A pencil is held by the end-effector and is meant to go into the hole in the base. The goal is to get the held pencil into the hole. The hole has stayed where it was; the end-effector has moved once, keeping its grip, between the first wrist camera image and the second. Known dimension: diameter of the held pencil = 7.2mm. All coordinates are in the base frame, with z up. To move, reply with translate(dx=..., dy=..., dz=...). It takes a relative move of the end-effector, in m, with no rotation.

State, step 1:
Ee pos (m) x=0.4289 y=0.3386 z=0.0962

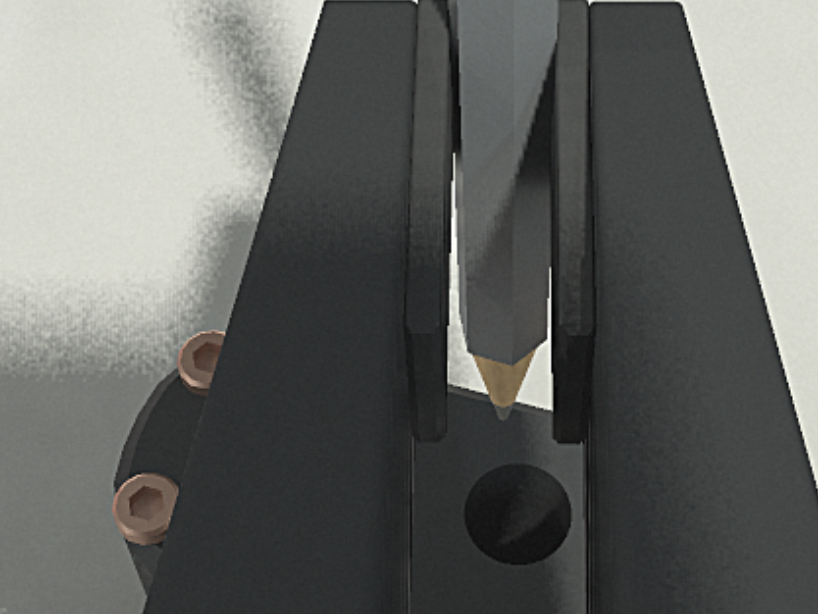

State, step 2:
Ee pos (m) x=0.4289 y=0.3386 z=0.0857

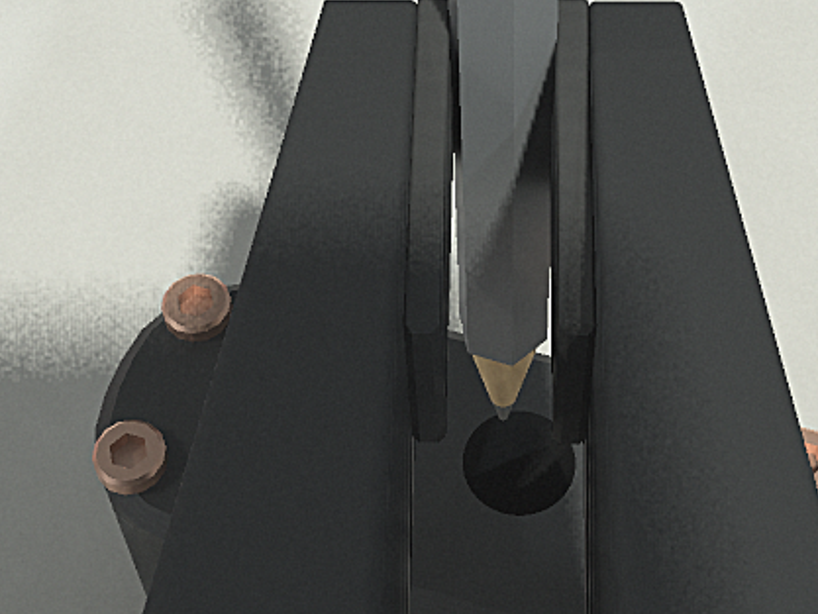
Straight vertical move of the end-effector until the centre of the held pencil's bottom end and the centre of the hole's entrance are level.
translate(dx=0.0000, dy=0.0000, dz=-0.0089)
